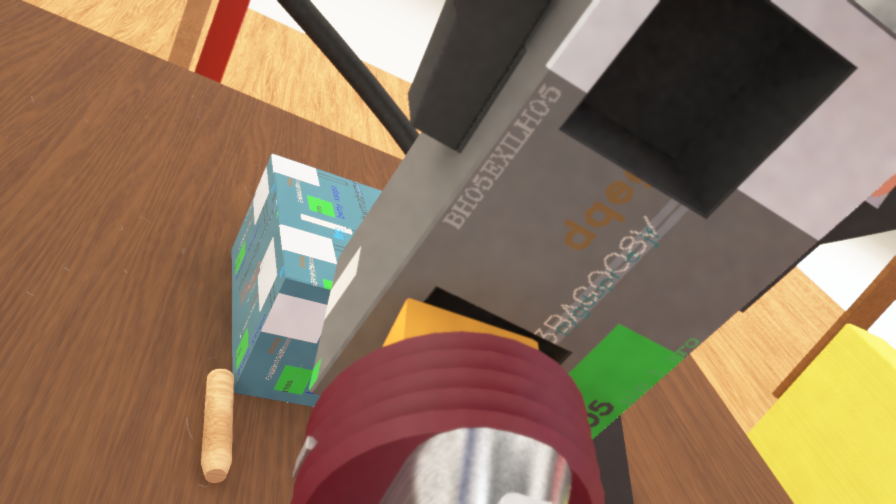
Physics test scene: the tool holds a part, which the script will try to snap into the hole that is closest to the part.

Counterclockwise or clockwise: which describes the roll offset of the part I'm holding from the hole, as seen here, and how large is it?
Counterclockwise, 8°.
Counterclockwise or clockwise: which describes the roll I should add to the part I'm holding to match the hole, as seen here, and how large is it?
Clockwise, 8°.
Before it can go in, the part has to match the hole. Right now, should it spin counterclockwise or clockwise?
clockwise
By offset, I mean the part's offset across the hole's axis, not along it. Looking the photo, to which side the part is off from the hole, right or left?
Left
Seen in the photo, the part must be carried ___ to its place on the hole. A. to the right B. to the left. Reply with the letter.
A
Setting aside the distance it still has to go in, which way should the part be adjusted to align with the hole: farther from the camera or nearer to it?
Farther
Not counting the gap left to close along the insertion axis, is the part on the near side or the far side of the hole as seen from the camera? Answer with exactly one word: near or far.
near
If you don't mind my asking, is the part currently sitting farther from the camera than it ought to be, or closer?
closer
